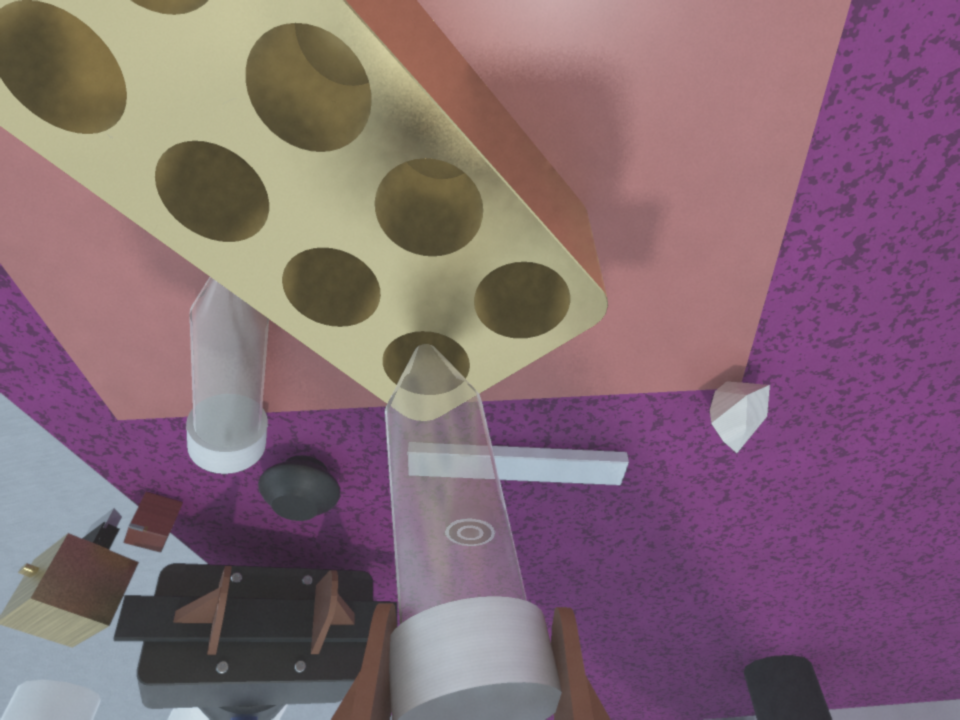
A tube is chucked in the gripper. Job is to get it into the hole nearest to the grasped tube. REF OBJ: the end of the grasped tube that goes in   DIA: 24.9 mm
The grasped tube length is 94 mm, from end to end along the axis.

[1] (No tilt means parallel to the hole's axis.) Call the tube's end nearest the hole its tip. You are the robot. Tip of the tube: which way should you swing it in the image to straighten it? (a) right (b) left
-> a
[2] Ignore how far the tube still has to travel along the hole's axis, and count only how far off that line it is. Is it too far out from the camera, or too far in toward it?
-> Too far in toward the camera, 5 mm.
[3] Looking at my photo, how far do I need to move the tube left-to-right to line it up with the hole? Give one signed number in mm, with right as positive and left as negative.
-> +1 mm
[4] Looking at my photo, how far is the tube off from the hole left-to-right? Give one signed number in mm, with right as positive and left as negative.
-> -1 mm
